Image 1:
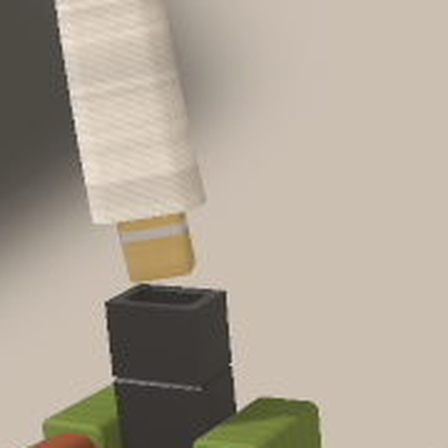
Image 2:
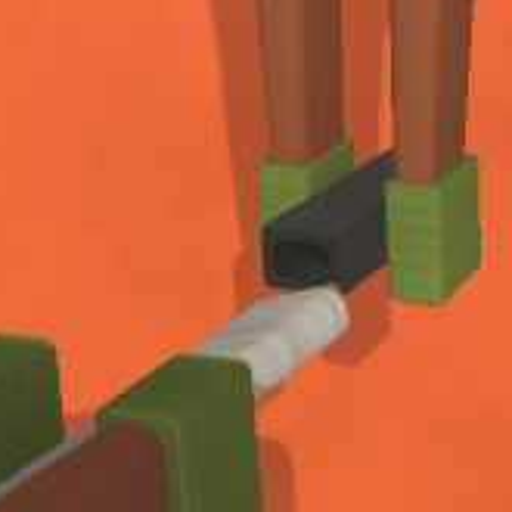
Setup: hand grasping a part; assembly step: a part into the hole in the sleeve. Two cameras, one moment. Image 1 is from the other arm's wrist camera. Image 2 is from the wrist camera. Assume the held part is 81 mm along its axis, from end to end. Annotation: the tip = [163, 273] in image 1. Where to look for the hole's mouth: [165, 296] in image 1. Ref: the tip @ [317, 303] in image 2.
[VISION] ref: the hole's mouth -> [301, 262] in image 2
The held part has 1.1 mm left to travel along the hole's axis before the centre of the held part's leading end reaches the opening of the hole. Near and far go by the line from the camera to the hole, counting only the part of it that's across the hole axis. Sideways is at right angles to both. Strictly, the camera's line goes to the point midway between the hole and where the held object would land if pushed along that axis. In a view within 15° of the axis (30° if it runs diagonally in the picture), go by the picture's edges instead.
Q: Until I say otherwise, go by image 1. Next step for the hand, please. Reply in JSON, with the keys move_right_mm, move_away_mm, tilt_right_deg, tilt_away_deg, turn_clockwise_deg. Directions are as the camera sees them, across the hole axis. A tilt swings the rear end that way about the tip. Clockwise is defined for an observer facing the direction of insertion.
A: {"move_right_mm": 0.0, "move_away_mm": -5.3, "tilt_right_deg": 9, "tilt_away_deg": 1, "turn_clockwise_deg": 16}
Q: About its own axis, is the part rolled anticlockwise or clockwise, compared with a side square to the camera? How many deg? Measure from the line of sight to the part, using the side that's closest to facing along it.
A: Clockwise, 15.0°
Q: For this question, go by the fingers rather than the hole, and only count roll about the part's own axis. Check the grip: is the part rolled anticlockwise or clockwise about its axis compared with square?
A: Anticlockwise
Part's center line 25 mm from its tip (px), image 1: [115, 39]
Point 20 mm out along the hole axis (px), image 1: [153, 100]
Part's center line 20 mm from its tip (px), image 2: [257, 350]
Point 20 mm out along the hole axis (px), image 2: [220, 317]
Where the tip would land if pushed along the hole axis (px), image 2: [321, 300]
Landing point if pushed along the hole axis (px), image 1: [164, 283]
